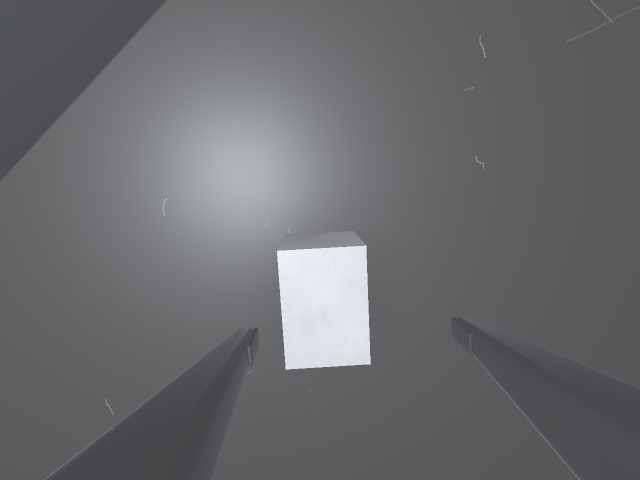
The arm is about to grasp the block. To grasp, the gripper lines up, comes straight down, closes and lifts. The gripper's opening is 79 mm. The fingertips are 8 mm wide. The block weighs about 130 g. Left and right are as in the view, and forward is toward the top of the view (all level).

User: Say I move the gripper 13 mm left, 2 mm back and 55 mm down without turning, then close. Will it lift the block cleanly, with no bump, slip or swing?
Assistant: Yes
